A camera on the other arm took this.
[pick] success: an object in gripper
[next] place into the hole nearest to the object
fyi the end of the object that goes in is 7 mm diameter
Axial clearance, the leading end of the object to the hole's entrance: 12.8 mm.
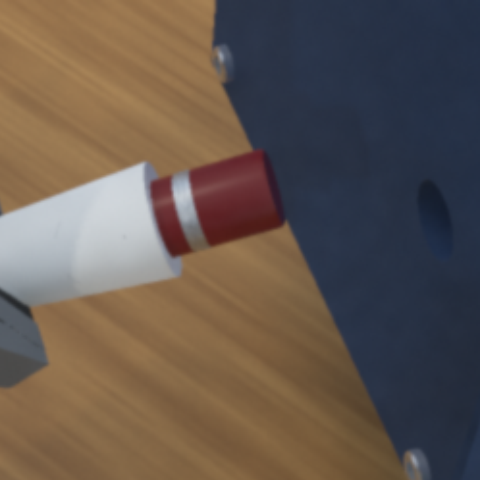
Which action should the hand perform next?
Swing the object's back end 23° toward the camera, pivoting on its tip. Move the object 6.3 mm down in the image and 1.8 mm toward the camera. Then push it straight in.
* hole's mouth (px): (435, 220)
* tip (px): (274, 187)
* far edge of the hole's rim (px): (420, 223)
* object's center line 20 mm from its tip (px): (56, 250)
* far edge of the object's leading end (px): (278, 186)
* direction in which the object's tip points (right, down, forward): [0.95, -0.24, -0.21]
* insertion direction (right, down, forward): [0.94, -0.28, 0.19]
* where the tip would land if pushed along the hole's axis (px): (411, 151)
